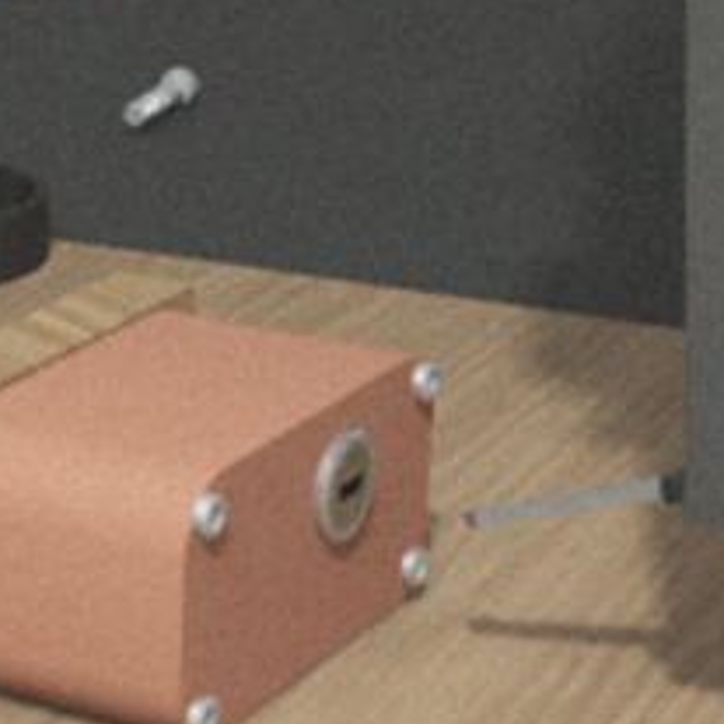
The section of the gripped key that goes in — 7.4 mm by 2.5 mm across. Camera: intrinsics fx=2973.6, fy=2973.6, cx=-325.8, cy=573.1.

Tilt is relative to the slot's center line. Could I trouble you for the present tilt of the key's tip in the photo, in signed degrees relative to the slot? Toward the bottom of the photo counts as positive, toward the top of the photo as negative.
+20°
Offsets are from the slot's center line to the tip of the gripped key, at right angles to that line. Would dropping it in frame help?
No
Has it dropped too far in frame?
Yes
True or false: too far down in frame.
True
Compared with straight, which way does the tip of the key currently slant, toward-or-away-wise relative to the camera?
Away from the camera
